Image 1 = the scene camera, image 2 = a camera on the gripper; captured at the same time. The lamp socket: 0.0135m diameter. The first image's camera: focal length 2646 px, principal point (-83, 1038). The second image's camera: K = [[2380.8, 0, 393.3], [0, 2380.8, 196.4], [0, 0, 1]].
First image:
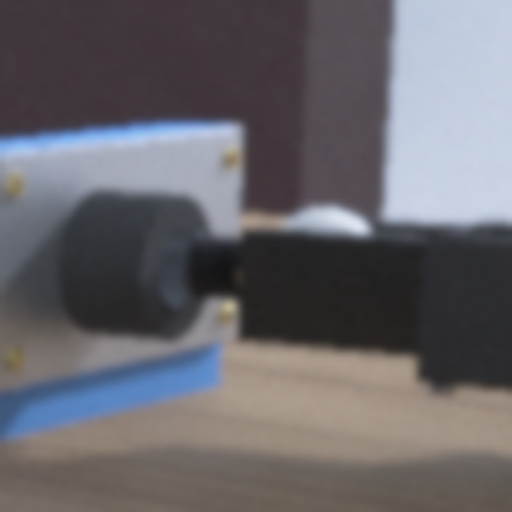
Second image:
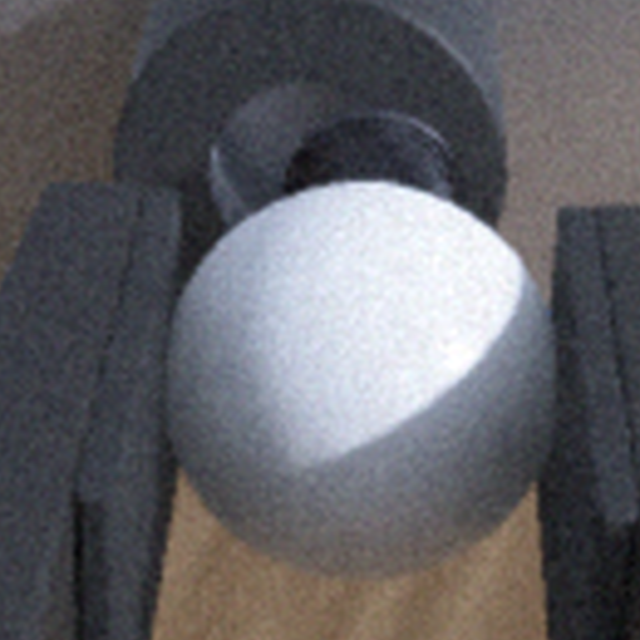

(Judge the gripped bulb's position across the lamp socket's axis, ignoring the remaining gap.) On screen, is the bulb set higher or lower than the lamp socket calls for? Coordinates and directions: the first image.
higher
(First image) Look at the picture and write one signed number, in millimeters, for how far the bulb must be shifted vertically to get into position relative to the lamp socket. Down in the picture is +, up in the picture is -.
+0.7 mm
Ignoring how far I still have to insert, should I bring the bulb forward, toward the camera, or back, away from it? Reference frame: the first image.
I should bring it forward.
